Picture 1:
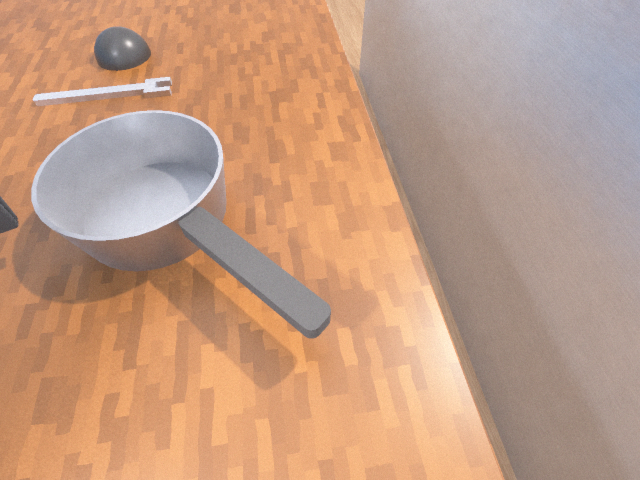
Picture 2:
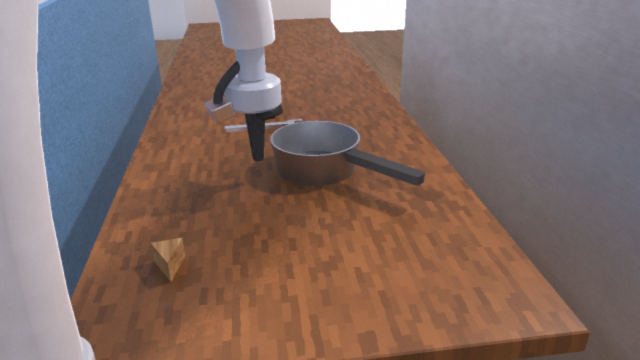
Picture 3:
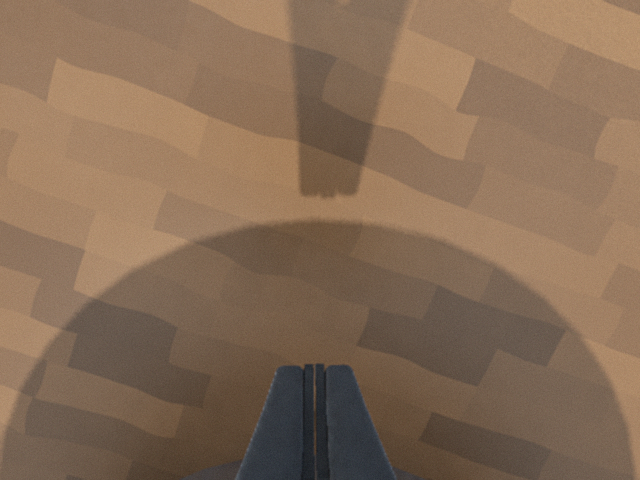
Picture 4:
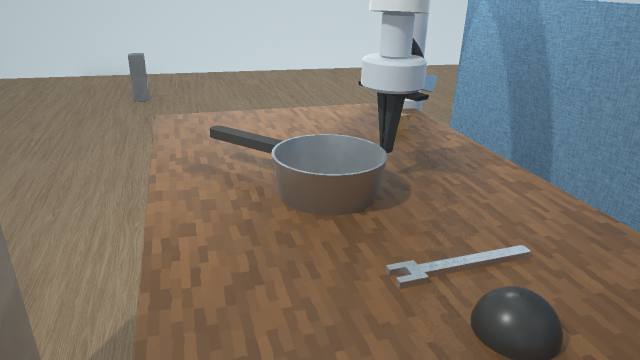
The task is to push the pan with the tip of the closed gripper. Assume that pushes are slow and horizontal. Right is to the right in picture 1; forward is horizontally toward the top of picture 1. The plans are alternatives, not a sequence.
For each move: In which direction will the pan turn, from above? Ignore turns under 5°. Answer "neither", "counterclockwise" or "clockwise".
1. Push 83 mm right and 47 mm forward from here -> clockwise
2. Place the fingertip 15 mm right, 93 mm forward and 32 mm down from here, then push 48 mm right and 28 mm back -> neither
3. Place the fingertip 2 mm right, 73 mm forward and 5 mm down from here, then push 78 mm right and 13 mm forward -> clockwise
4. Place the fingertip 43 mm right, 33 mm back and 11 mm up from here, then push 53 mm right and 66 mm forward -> neither
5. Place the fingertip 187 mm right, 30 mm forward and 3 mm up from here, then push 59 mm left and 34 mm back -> clockwise
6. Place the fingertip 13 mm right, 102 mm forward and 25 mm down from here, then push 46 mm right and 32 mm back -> neither
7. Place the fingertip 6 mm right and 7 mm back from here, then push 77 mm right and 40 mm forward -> neither
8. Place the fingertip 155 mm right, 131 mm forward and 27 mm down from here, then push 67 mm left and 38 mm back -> counterclockwise
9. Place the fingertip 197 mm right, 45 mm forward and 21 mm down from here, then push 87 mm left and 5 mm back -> neither
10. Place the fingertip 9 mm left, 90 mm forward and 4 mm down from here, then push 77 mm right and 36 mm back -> neither
